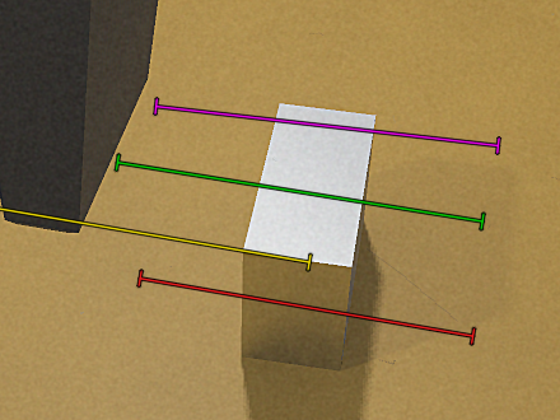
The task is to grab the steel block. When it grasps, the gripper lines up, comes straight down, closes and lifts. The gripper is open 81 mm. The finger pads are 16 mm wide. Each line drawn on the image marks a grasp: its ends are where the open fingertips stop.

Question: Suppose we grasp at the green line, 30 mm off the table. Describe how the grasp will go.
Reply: It's held firmly, and lifts cleanly.
